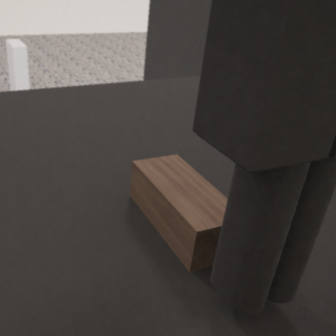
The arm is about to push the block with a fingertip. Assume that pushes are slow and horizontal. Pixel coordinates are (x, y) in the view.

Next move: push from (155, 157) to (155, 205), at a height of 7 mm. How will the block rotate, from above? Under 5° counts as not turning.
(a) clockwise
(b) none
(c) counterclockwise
c

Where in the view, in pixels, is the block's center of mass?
(182, 205)

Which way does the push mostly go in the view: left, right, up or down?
down
